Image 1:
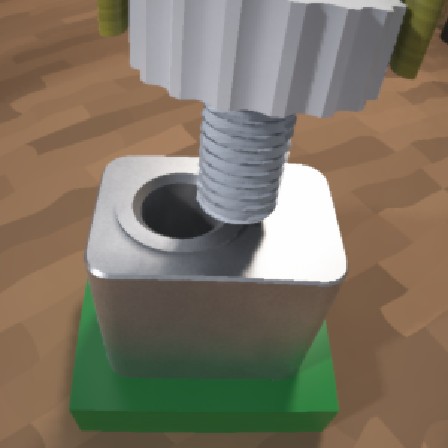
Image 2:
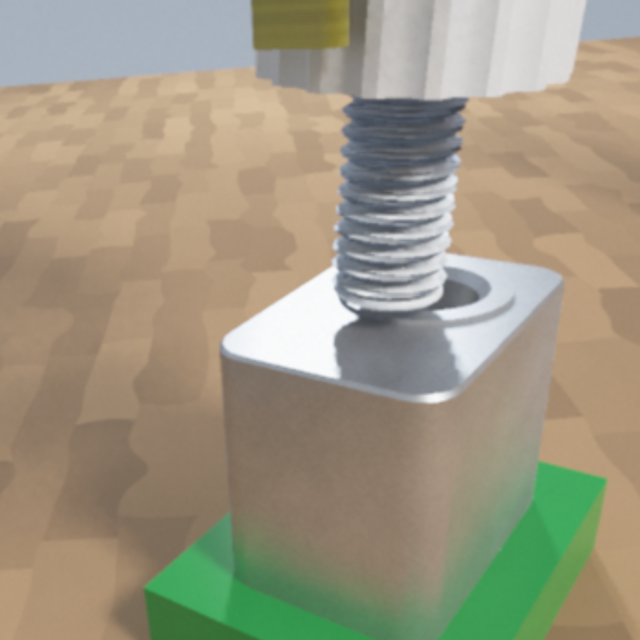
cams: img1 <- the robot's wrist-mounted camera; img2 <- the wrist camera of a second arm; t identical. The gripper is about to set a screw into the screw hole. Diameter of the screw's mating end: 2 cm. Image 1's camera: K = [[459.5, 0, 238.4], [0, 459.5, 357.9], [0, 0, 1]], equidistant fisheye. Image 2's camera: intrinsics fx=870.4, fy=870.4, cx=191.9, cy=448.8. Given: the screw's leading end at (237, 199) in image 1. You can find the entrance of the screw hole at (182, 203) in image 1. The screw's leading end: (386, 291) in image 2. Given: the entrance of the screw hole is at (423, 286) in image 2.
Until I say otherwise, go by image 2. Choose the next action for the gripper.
Swing the screw's top 3° left, pivoting on its tip. Move the screw 6.6 mm right and 11.5 mm to the far side. Then push it straight in.
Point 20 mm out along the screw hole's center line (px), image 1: (185, 137)
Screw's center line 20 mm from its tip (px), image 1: (247, 129)
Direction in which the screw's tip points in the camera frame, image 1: [-0.11, 0.51, 0.85]
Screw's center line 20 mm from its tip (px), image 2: (397, 177)
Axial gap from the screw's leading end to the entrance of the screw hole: 3.4 mm
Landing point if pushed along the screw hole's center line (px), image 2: (385, 309)
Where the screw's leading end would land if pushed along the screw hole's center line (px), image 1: (235, 209)
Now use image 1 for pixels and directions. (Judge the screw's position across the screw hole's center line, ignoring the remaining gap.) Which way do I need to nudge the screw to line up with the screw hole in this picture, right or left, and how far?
Left, 13.2 mm
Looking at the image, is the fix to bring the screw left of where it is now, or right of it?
The fix is to bring it left.
